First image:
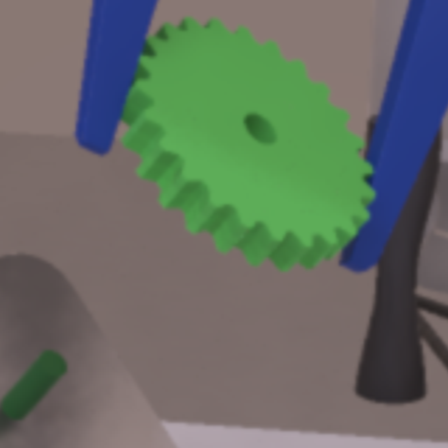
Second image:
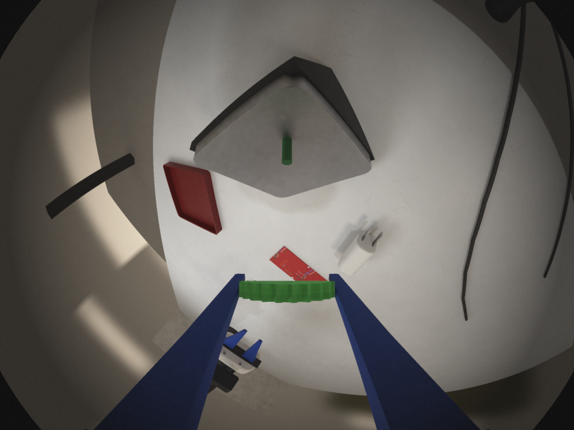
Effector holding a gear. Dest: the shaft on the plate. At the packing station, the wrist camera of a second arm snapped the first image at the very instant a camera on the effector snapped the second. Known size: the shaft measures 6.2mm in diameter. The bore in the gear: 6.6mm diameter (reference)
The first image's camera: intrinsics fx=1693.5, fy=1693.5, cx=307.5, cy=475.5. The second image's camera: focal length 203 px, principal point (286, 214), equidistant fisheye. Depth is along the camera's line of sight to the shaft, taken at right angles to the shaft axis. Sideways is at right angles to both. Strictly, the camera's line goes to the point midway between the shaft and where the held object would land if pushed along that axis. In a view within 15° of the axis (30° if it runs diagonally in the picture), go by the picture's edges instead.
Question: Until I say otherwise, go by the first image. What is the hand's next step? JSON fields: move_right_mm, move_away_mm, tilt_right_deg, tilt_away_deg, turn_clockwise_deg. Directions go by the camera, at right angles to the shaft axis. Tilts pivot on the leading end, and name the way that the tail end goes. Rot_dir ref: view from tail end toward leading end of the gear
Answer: {"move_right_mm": -0.1, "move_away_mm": -0.1, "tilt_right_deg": 0, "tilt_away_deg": 0, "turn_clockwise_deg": 0}
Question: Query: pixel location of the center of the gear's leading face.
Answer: (236, 155)
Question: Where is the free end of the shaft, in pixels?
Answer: (53, 363)
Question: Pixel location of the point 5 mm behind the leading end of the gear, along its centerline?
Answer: (252, 137)
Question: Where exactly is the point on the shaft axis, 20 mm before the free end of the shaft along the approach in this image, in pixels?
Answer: (102, 307)
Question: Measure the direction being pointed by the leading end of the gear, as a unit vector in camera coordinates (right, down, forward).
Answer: [-0.56, 0.48, 0.67]
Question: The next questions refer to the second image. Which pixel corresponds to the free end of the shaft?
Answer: (286, 162)
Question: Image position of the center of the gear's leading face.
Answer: (287, 282)
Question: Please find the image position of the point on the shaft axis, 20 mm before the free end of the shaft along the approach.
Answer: (286, 193)
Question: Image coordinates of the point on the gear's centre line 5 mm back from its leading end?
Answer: (287, 291)
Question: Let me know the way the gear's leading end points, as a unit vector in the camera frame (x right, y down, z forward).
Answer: [0.00, -0.96, 0.29]
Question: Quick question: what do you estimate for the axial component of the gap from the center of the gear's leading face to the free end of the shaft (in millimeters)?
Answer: 68 mm
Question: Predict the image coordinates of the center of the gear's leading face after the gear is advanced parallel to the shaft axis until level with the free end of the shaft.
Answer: (287, 162)
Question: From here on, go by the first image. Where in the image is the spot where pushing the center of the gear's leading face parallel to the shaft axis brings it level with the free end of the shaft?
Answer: (54, 363)
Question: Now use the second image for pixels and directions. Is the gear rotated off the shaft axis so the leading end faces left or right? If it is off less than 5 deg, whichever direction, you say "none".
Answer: none
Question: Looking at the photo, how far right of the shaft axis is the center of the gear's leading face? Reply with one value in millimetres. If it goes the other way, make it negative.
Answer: 0
